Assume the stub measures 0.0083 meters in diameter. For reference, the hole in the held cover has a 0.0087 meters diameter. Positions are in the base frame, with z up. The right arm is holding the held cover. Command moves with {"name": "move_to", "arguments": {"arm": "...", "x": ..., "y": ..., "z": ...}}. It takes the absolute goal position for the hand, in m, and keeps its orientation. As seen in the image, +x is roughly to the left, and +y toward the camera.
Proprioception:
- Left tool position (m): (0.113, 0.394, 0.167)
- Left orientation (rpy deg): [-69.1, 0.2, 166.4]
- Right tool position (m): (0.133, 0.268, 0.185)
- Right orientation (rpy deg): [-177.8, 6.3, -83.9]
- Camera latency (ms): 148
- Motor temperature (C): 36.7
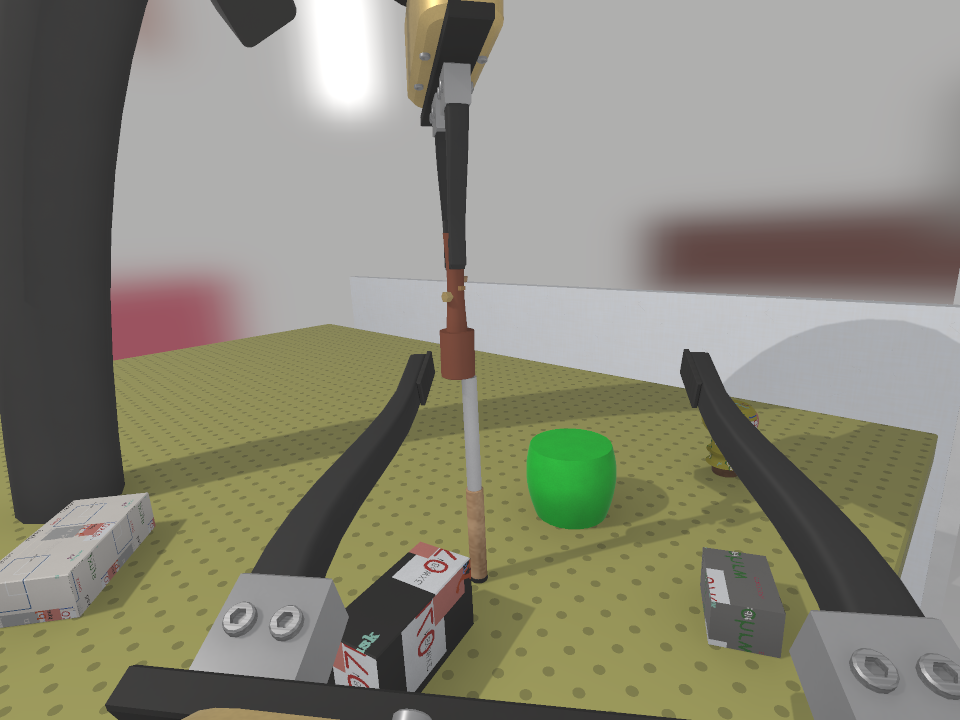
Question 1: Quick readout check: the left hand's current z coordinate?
0.167 m

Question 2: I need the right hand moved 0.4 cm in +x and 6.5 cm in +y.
{"name": "move_to", "arguments": {"arm": "right", "x": 0.137, "y": 0.333, "z": 0.185}}
